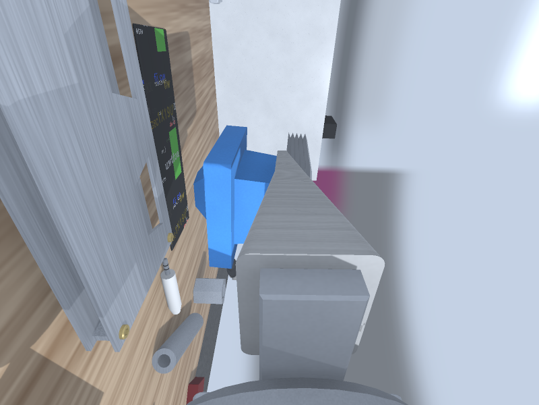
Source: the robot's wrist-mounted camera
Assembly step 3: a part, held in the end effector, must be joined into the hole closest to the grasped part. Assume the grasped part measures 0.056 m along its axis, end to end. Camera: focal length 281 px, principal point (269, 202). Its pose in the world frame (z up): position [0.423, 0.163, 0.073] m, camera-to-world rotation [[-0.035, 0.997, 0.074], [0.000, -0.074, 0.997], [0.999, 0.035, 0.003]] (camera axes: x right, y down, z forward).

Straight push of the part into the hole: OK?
No. Tilt the part's rear end 3.2 degrees up in the image, pivoting on its tip. Move the part 6.0 mm down in the image and 8.3 mm closer to the camera. Then slide it straight in.

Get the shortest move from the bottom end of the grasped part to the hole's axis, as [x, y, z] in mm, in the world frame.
[5.4, -8.6, 0.0]

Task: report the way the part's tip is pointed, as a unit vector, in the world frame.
[-0.05, 0.02, -1.00]

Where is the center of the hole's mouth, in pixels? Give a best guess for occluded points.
(149, 201)

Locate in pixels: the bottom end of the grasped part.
(196, 191)

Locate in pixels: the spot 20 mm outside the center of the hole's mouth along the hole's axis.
(190, 202)

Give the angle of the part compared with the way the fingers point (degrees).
86.6 degrees

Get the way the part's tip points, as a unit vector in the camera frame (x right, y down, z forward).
[-1.00, -0.09, 0.01]

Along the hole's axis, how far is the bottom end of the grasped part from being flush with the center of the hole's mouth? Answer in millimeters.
20.9 mm

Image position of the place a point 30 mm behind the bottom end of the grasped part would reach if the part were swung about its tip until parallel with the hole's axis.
(253, 193)

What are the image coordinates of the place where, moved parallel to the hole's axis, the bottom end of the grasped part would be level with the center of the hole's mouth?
(156, 190)
